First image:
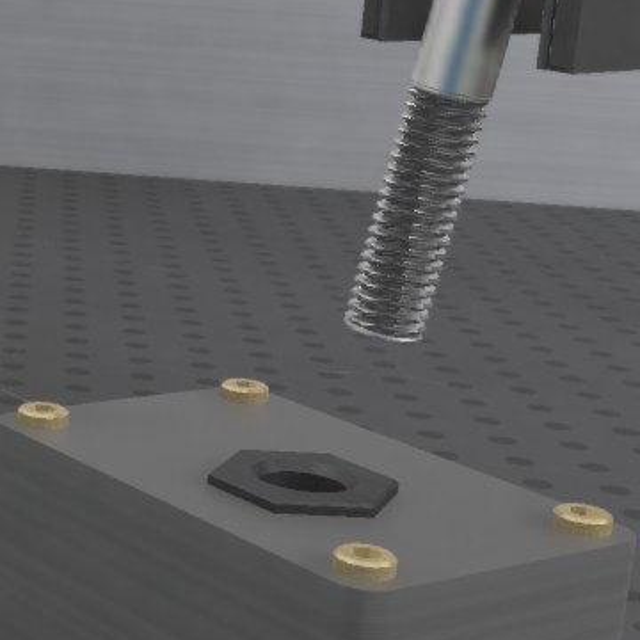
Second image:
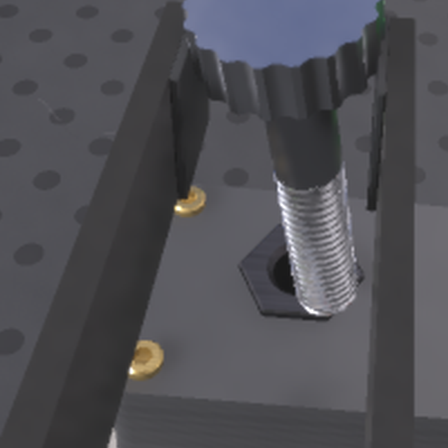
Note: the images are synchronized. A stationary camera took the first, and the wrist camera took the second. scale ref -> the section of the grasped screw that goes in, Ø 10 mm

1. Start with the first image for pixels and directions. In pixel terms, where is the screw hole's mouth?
x=304, y=475

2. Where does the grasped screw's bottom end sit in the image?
x=382, y=331

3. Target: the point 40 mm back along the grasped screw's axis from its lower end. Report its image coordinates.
x=472, y=14

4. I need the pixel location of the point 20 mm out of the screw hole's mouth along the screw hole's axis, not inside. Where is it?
x=322, y=312

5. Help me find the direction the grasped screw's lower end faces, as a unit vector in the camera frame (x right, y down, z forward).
[-0.19, 0.93, 0.30]

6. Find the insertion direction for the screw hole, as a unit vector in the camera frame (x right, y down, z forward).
[-0.06, 0.97, 0.23]

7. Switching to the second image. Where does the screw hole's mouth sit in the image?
x=301, y=267

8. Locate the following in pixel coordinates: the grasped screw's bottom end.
x=327, y=290

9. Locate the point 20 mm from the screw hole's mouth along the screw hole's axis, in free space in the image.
x=306, y=192

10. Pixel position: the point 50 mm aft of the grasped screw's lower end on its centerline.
x=293, y=63

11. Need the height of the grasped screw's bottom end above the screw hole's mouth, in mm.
15.2 mm

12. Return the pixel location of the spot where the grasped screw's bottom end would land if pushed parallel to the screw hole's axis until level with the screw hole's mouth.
x=322, y=346

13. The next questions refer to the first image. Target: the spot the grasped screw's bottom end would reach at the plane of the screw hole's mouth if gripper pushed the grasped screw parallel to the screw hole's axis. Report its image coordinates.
x=367, y=448

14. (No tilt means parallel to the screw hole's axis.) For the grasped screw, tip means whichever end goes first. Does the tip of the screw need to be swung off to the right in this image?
Yes.

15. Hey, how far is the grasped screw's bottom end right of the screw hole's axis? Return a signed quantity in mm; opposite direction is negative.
7.1

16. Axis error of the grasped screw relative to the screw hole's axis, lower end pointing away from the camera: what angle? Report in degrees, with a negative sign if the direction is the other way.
2.5

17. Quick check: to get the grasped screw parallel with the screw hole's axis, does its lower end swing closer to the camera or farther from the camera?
Closer

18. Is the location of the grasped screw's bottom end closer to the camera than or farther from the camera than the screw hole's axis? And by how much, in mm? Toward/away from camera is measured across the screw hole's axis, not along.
Farther, 15.4 mm
